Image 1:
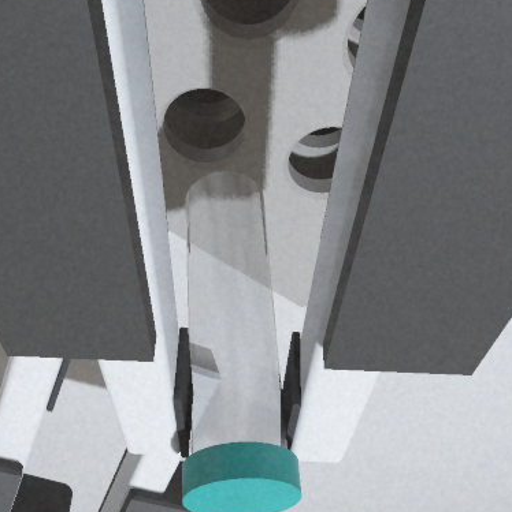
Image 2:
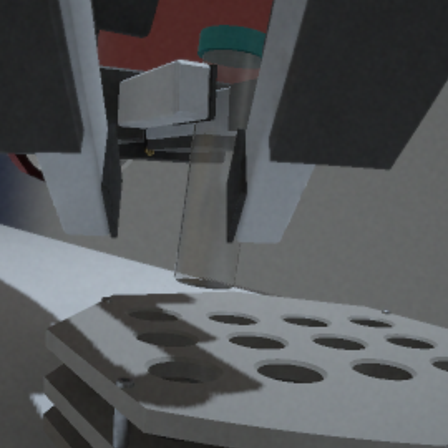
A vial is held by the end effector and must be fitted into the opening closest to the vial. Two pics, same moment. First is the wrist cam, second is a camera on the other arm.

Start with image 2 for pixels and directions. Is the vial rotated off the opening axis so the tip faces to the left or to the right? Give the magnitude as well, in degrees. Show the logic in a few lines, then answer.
Tip at [204, 283]
50 mm back along its center line: [225, 126]
If it were straight, that would be at [218, 125]
The difference has a component of 7.0 px to the right
At about 3.18 px/mm, that's 7.0 / 3.18 = 2.2 mm
Its rear end leans asin(2.2 / 50) = 3° that way, so its tip points to the left
Answer: Left, 3°

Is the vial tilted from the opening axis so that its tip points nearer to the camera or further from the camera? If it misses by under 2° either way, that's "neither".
neither

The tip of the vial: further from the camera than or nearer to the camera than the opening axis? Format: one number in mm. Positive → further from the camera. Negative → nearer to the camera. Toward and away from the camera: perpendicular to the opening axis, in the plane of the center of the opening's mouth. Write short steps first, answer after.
Image 2: tip at [204, 283], opening at [183, 368]
Image 1: tip at [224, 199], opening at [204, 131]
Let g be the gap along the axis, d the offset away from image 2's camera, and s the offset to the right in image 2
s ≈ 3.7 mm
In image 2 it looks 27.4 mm out along the axis: 0.95 g + 0.32 d = 27.4
In image 1 it looks 15.1 mm out along the axis: 0.62 g - 0.7 d + 0.36 s = 15.1
Solving: g = 27.3 mm, d = 4.5 mm
Answer: +4.5
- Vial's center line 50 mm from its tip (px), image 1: [234, 371]
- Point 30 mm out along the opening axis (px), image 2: [192, 276]
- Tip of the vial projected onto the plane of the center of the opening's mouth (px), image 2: [195, 365]
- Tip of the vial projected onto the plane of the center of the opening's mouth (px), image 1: [225, 124]

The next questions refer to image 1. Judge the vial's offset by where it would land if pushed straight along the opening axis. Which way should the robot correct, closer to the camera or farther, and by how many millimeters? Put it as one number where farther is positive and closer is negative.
+2.3 mm

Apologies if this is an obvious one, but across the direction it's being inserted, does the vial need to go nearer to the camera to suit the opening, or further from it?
further
